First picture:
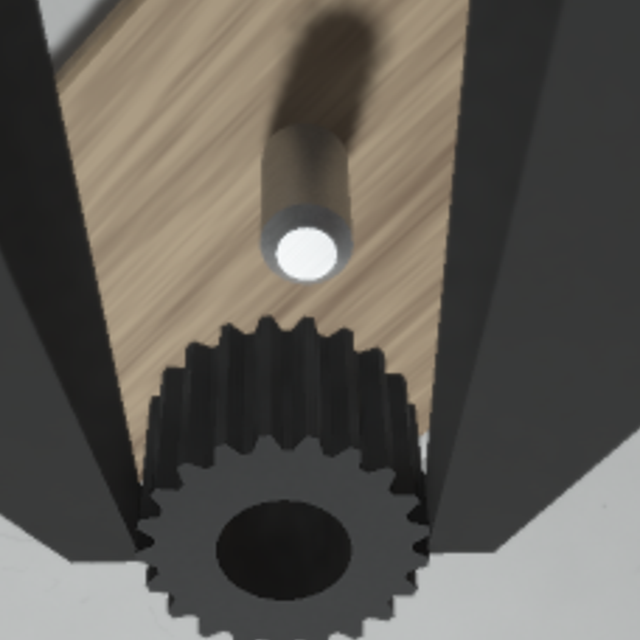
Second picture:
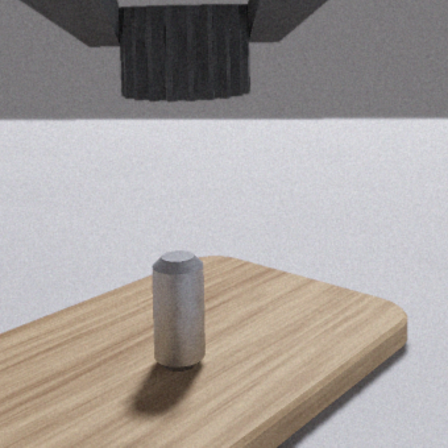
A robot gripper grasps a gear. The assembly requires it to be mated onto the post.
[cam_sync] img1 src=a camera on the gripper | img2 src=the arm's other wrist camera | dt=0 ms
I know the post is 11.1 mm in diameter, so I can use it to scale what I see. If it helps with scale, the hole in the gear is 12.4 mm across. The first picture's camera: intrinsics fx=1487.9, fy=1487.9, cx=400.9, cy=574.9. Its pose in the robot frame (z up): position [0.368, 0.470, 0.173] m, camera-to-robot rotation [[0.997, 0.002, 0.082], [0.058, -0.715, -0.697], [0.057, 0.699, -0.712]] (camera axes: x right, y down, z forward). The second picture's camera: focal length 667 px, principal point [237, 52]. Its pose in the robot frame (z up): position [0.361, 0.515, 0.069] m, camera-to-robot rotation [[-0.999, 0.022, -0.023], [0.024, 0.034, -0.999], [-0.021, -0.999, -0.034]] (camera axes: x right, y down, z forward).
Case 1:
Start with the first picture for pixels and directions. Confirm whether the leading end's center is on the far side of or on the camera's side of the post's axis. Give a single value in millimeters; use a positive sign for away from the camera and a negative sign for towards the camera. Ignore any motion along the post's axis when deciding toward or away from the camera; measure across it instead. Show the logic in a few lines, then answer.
The first picture: leading end at [283, 428], post at [306, 254]
The second picture: leading end at [186, 93], post at [177, 255]
Let g be the gap along the axis, d the offset away from the first picture's camera, and s the offset to the right in the first picture
s ≈ -2.8 mm
In the first picture it looks 17.0 mm out along the axis: 0.53 g + 0.85 d + 0.01 s = 17.0
In the second picture it looks 32.4 mm out along the axis: 0.95 g + 0.32 d + 0.02 s = 32.4
Solving: g = 34.7 mm, d = -1.6 mm
So: -1.6
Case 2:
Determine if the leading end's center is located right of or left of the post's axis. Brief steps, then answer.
Leading end at [283, 428], post at [306, 254]
Gap along the axis ≈ 34.9 mm
Pushed straight on, it lands at [283, 240]
Its miss has a component of 23.6 px left
Scale that way ≈ 8.55 px/mm
Offset = 23.6 / 8.55 = 2.8 mm
So: left
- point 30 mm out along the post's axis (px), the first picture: [310, 412]
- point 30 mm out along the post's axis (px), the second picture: [174, 116]
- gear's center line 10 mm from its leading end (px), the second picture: [185, 45]
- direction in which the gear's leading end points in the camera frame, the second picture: [0.02, 1.00, 0.06]
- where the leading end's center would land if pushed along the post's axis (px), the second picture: [190, 258]
